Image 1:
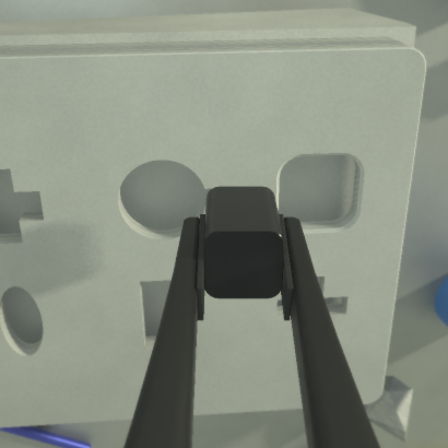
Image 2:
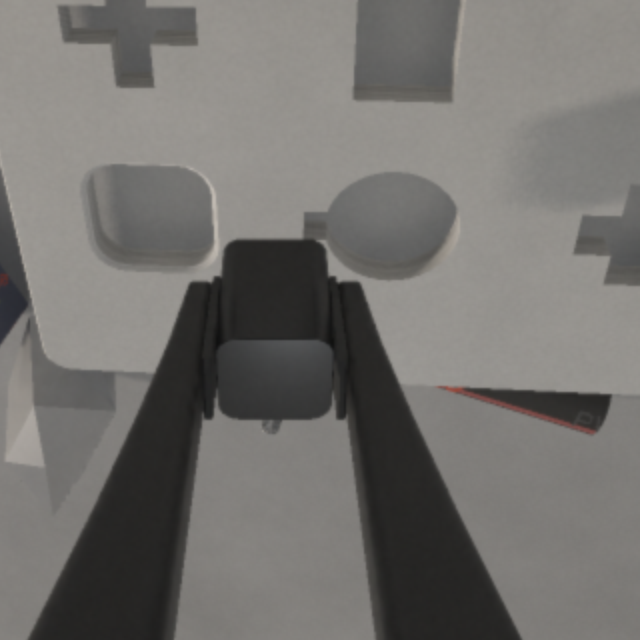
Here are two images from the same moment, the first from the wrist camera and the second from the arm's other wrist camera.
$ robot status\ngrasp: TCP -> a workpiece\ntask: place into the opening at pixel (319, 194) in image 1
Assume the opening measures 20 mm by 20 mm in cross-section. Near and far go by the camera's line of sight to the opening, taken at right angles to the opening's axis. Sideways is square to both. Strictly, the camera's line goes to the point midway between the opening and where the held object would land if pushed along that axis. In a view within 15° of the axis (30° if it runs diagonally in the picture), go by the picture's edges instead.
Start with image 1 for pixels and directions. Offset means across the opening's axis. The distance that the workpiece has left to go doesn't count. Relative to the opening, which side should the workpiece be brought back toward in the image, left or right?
Right
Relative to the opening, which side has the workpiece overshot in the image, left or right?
Left
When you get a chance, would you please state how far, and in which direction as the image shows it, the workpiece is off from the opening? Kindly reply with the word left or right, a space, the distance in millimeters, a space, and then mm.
left 19.2 mm
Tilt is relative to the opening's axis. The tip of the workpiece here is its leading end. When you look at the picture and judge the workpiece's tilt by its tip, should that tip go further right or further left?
The tip should go further left.
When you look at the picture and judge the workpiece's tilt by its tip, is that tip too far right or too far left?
The tip is too far right.
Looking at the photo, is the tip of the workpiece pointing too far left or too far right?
It's pointing too far right.
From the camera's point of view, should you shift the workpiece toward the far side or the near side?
The far side
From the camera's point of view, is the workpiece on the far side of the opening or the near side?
The near side
